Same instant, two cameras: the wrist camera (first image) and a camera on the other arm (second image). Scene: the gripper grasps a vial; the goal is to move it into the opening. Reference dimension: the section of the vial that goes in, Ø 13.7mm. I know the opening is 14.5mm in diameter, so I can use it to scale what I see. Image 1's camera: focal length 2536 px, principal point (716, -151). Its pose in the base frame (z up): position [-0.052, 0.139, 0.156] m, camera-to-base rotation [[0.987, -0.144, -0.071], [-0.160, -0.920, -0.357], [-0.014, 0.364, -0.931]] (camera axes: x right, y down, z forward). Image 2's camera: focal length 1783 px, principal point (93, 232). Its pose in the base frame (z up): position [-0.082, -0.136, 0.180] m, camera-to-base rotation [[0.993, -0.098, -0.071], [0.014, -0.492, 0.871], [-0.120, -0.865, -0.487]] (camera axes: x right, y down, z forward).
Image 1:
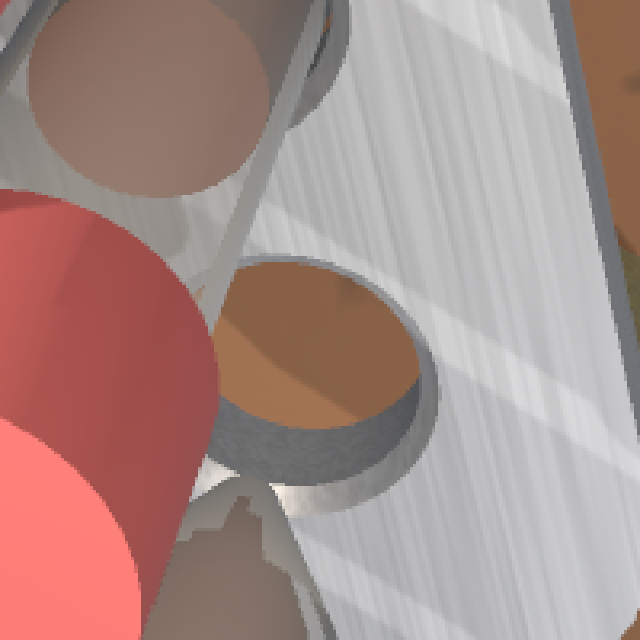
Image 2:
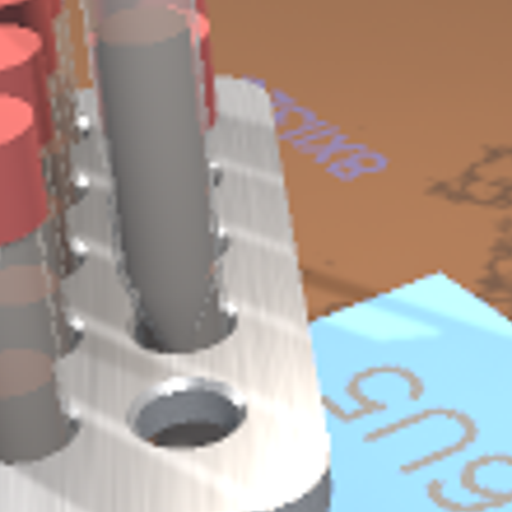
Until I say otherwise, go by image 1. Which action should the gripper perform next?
It's lined up and straight, so guide it straight in.
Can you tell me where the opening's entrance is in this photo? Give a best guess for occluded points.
(286, 388)
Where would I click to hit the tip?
(245, 503)
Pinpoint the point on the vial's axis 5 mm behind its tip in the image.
(226, 564)
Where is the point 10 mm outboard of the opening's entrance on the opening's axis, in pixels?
(252, 498)
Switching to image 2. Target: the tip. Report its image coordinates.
(177, 346)
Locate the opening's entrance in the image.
(186, 412)
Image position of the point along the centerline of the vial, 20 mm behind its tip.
(163, 217)
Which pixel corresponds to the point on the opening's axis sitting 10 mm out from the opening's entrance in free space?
(179, 351)
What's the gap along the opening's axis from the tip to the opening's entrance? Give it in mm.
11 mm
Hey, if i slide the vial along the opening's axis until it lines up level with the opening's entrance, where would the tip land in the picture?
(185, 411)
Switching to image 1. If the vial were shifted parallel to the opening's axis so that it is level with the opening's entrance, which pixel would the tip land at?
(282, 384)
